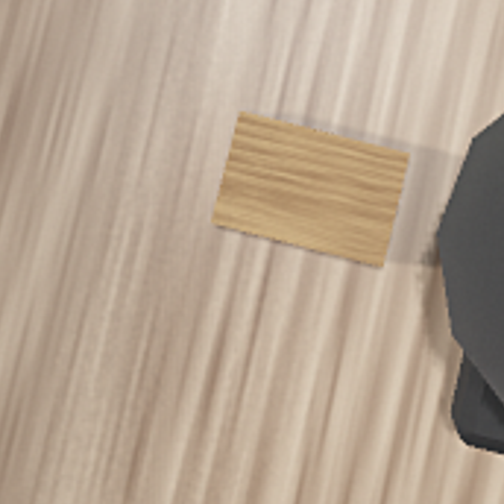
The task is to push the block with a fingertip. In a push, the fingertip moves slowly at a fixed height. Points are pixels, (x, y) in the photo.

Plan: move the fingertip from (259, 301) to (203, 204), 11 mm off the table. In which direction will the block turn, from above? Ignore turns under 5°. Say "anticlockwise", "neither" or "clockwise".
clockwise
